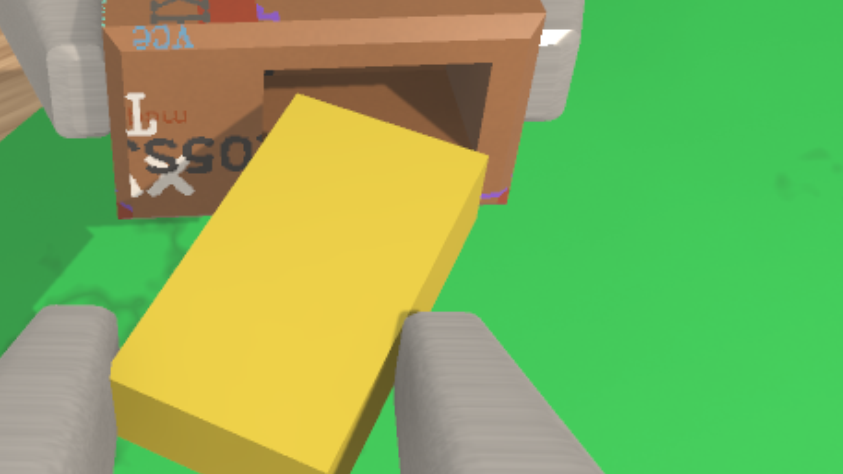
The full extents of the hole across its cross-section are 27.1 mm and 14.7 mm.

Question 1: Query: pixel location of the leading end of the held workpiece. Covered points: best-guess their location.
(386, 155)
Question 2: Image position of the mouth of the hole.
(373, 115)
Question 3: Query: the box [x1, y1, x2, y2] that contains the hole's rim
[261, 62, 492, 166]
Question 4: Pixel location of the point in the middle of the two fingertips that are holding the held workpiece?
(258, 353)
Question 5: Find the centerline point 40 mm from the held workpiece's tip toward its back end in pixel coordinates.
(226, 428)
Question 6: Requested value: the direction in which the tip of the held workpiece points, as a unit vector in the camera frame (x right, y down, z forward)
[0.46, -0.67, 0.59]
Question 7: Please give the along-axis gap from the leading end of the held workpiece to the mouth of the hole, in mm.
10 mm
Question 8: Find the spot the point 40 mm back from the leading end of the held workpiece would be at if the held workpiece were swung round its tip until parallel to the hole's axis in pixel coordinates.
(458, 440)
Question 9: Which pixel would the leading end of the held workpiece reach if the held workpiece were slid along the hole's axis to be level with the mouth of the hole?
(373, 103)
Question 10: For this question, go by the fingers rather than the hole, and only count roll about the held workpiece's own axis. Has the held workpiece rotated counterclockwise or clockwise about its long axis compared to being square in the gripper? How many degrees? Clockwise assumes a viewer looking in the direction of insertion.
counterclockwise, 1.2°
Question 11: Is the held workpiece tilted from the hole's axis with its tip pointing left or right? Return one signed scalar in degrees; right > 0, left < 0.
+31.2
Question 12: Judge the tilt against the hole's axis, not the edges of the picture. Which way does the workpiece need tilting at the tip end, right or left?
Left
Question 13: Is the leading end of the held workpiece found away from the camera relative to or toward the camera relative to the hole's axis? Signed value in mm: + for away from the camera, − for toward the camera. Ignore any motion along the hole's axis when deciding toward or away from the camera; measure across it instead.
-2
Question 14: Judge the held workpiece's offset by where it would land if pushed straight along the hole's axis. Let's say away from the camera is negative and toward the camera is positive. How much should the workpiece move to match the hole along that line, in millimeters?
-2 mm
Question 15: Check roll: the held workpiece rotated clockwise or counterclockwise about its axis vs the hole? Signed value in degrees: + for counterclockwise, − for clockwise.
0.0
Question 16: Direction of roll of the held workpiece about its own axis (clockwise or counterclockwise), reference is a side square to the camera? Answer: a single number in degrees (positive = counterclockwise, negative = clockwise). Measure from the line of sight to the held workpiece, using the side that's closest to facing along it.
+16.7
